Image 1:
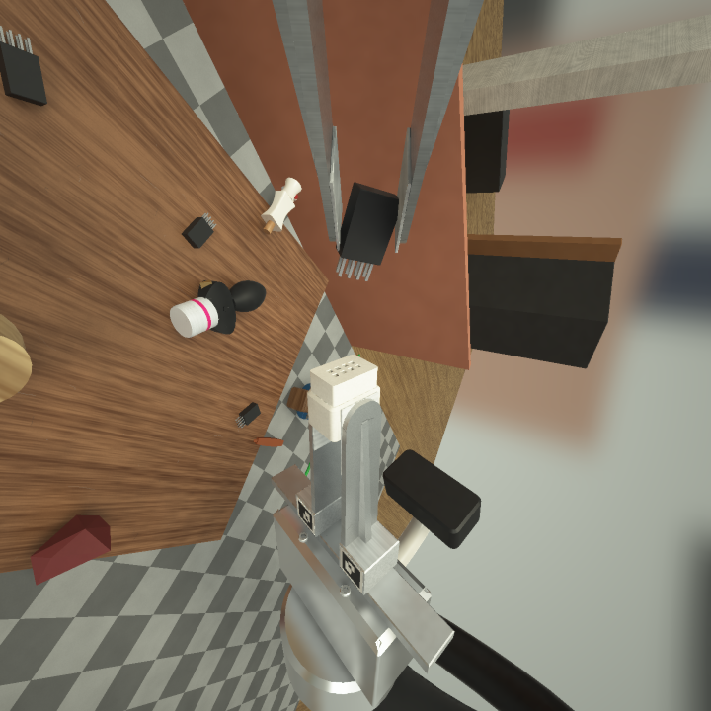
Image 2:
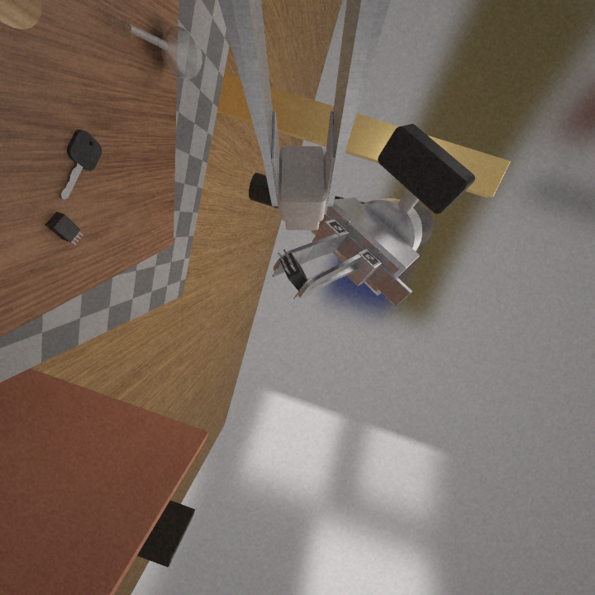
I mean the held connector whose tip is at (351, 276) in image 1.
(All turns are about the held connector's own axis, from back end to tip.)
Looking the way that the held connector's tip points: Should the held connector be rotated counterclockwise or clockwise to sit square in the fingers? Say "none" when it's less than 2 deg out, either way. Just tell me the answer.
clockwise
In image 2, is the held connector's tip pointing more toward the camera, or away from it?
toward
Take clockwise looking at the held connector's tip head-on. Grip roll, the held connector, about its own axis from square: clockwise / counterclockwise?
clockwise
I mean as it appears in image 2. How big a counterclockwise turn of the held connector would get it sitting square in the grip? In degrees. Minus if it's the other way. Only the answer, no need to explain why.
+18
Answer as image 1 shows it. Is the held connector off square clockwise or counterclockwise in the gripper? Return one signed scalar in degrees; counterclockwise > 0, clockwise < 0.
+18
